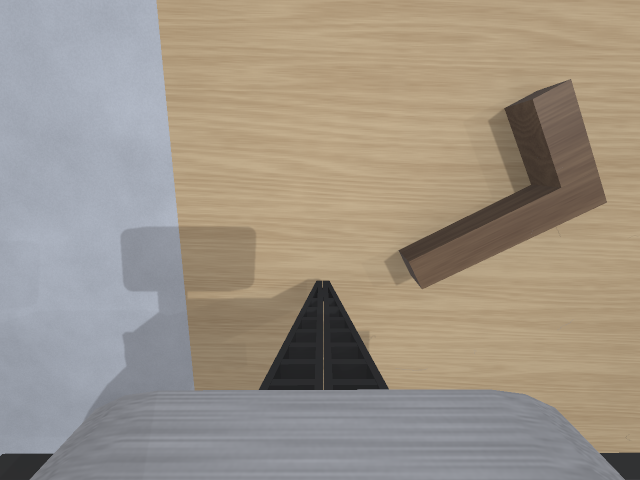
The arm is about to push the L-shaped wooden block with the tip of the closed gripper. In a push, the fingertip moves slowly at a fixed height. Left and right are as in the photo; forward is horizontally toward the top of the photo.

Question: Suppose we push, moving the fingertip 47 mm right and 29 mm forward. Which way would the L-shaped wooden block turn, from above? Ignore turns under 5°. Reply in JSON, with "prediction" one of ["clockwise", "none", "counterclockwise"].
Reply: {"prediction": "none"}

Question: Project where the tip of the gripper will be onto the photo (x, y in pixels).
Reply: [419, 240]
